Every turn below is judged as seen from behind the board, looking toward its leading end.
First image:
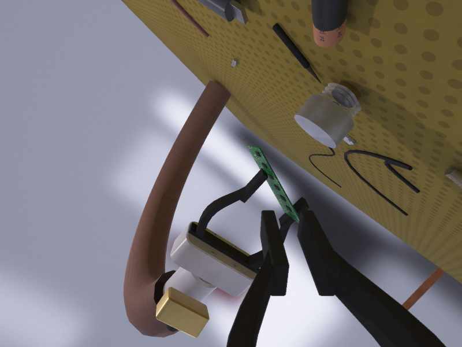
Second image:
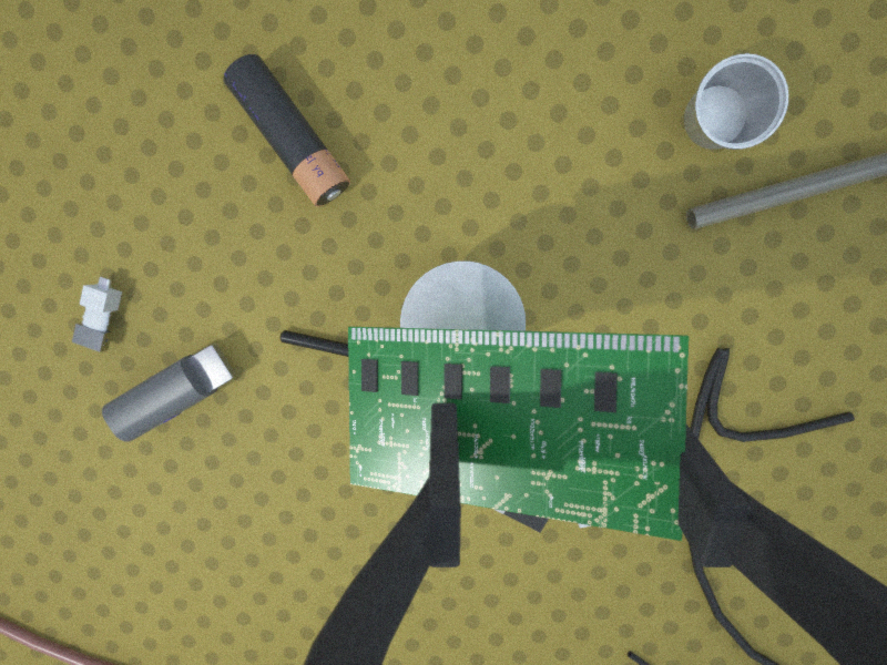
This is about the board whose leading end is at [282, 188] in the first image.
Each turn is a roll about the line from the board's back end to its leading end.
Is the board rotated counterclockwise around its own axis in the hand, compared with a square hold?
Yes
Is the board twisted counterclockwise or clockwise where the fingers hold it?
Counterclockwise
